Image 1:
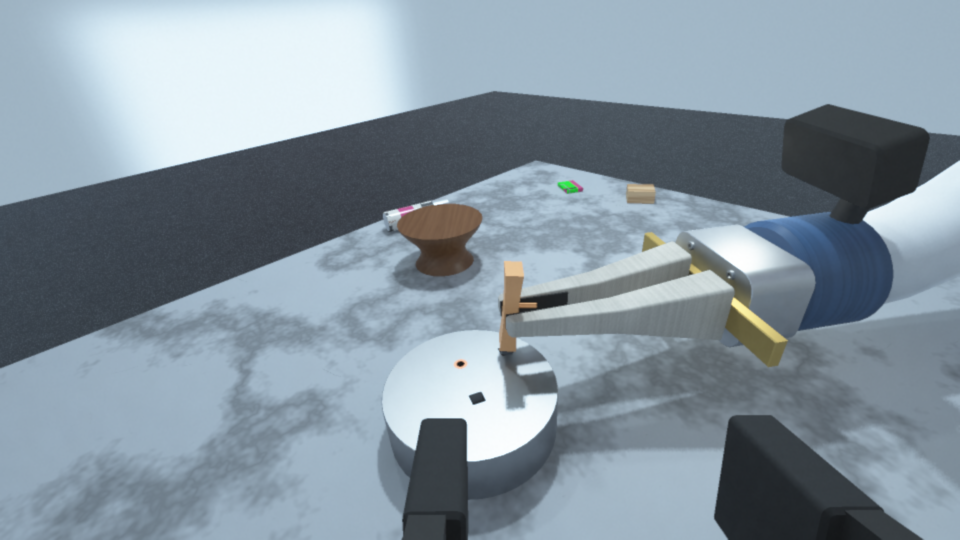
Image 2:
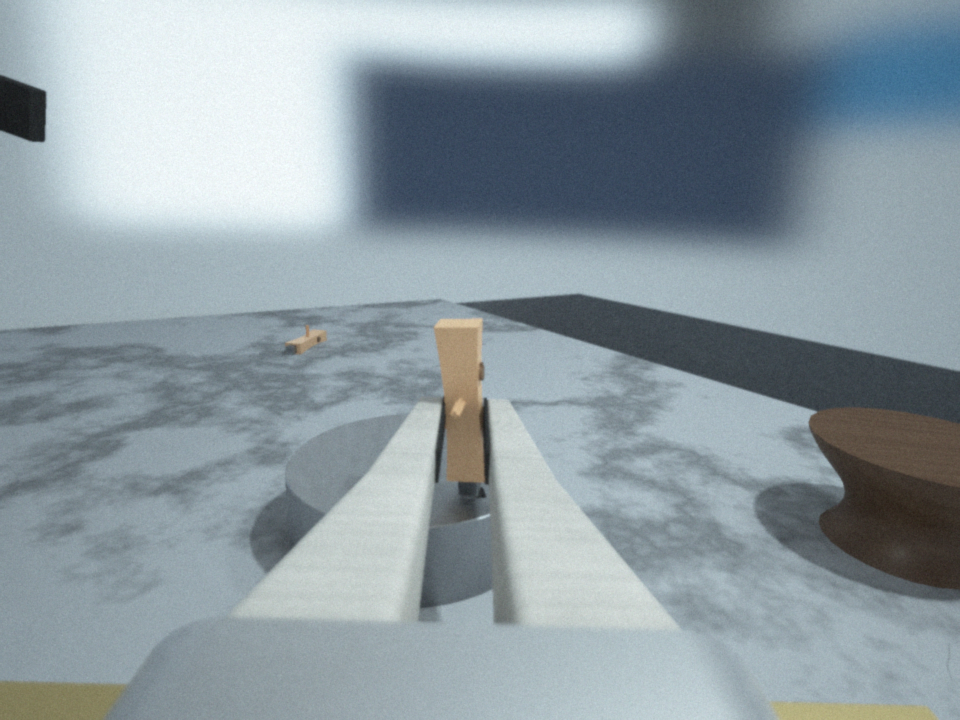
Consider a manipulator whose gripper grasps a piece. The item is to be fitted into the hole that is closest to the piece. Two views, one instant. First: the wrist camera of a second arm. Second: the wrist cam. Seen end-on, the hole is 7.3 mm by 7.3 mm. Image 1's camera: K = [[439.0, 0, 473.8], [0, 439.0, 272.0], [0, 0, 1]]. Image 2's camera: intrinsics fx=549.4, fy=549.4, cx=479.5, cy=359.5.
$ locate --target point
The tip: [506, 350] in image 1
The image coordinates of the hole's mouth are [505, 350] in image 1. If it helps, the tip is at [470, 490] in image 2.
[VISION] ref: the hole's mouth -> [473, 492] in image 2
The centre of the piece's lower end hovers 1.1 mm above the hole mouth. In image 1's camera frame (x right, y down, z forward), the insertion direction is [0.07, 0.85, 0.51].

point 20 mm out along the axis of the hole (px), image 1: [504, 322]
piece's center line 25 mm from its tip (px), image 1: [509, 317]
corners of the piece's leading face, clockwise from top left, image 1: [500, 346], [511, 346], [512, 354], [501, 354]
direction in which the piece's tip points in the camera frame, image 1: [-0.02, 0.82, 0.58]
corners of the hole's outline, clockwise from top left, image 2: [461, 488], [482, 486], [487, 497], [464, 499]
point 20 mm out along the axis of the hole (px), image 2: [475, 435]
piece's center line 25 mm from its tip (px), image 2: [465, 420]
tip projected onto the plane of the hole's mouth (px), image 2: [469, 493]
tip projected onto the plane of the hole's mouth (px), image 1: [506, 352]

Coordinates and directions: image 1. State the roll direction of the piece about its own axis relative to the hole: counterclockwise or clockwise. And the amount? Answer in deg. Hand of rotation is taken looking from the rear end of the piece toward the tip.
clockwise, 20°

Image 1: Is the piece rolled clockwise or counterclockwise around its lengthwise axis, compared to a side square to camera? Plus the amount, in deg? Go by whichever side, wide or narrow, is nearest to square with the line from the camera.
Hard to tell from this view: somewhere between 20° clockwise and 11° counterclockwise. A closer look or another angle would help.

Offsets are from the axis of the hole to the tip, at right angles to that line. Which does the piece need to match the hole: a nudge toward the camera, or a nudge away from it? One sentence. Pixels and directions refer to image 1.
It needs a nudge away from the camera.

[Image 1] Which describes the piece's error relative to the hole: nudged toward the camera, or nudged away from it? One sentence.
It's nudged toward the camera.

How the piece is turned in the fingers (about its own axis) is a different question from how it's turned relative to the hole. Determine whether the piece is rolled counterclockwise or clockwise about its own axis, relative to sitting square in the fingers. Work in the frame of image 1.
clockwise

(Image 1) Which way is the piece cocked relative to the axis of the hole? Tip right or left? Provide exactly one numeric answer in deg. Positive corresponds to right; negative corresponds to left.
-5

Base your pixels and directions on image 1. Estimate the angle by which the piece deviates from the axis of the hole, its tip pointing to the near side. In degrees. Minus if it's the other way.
-4

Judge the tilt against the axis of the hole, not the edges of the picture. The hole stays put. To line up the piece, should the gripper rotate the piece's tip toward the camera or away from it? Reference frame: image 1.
Rotate the tip 4° toward the camera.

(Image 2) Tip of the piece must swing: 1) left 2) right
1

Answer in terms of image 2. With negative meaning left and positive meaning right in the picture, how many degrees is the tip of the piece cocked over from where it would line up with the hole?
5°

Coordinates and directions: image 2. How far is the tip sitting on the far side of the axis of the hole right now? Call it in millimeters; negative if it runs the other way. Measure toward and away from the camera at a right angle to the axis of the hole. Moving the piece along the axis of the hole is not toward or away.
-0.3

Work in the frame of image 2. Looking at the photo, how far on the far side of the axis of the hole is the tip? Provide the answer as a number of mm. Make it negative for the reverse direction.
-0.3
